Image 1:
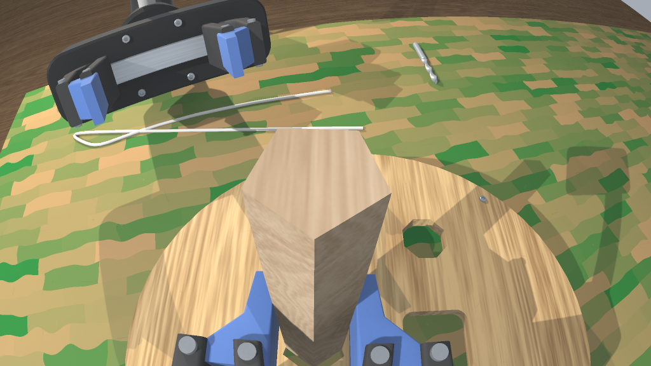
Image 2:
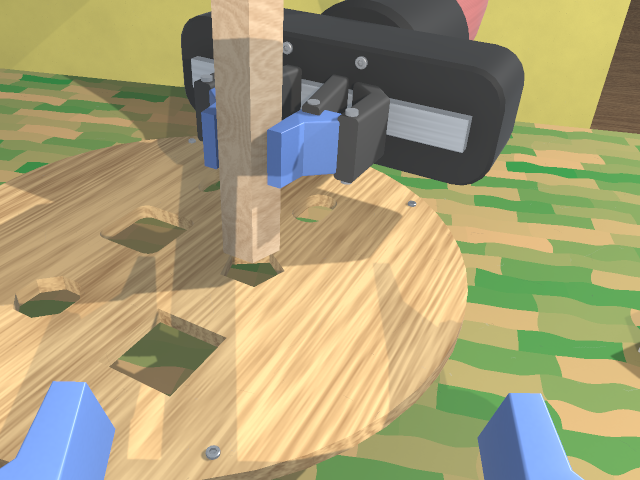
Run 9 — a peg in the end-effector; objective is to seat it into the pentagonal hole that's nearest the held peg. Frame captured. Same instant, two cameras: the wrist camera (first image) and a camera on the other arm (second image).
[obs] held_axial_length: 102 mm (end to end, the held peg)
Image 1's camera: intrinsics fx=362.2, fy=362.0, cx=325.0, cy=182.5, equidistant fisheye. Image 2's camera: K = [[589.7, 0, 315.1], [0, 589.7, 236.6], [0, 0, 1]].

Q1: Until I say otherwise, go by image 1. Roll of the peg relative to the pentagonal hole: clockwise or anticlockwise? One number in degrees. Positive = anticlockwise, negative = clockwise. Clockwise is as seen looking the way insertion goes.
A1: 0
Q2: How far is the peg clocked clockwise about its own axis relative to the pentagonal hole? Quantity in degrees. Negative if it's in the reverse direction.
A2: 0
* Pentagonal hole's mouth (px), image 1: (313, 346)
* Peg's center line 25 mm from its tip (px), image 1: (314, 322)
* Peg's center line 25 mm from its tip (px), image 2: (250, 190)
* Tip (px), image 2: (251, 246)
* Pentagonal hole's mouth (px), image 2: (252, 266)
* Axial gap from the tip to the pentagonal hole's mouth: 10.1 mm
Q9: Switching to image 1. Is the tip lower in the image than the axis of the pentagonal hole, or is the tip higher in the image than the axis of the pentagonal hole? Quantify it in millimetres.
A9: 0.2 mm higher
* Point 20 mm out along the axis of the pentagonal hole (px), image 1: (314, 334)
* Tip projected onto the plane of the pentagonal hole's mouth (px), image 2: (251, 266)
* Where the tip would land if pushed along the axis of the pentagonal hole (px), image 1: (314, 345)
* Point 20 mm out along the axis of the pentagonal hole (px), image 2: (251, 224)
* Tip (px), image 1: (314, 340)
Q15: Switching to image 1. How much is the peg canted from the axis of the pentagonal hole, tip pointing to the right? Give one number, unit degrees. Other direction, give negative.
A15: 0
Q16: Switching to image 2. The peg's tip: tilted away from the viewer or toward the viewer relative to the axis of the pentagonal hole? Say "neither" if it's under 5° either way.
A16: neither
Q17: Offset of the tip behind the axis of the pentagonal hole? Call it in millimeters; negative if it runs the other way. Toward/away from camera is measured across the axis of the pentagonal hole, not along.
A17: -0.1
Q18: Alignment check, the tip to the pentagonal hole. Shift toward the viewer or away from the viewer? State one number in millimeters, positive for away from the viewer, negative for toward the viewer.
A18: 0.1
